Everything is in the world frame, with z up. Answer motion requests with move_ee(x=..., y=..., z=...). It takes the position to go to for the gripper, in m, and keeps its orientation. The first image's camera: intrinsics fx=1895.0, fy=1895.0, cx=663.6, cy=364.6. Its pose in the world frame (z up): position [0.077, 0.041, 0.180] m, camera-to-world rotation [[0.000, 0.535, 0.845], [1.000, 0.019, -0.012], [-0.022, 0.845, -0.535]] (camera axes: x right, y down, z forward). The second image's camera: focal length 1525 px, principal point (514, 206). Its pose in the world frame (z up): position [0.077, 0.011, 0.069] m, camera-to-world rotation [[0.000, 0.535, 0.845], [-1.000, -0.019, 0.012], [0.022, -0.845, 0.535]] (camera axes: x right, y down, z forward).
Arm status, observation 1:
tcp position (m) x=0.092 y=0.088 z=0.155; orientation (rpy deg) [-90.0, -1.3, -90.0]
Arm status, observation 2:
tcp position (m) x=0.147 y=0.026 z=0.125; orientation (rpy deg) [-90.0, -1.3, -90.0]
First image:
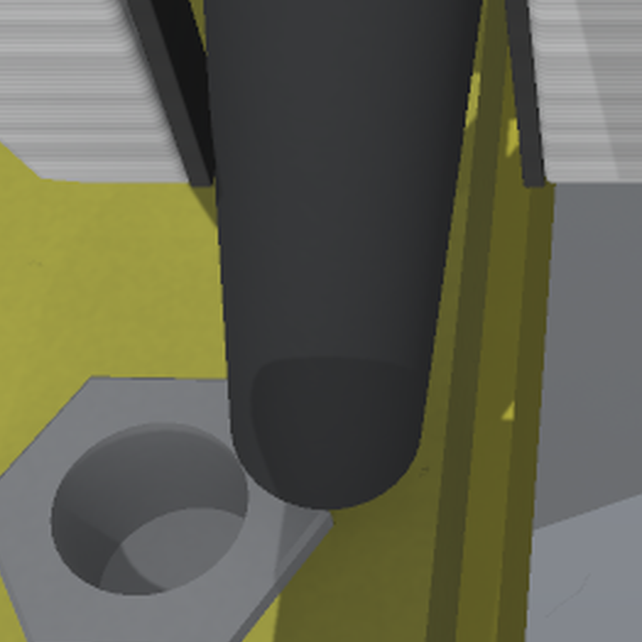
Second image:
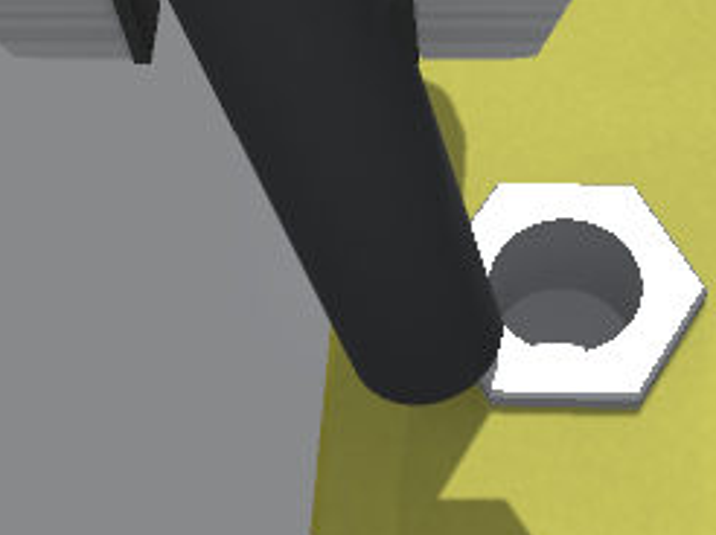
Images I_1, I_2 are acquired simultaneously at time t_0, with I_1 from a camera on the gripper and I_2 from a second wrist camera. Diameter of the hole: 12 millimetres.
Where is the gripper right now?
x=0.147 y=0.026 z=0.125

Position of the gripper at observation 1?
x=0.092 y=0.088 z=0.155

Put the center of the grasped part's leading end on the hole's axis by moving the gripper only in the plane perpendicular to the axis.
move_ee(x=0.147, y=0.016, z=0.130)

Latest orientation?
[-90.0, -1.3, -90.0]

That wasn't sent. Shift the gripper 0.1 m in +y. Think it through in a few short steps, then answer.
Now at x=0.147 y=0.026 z=0.125
Move by x=0.000 y=0.100 z=0.000
x: 0.147 + 0.000 = 0.147
y: 0.026 + 0.100 = 0.126
z: 0.125 + 0.000 = 0.125
Answer: move_ee(x=0.147, y=0.126, z=0.125)
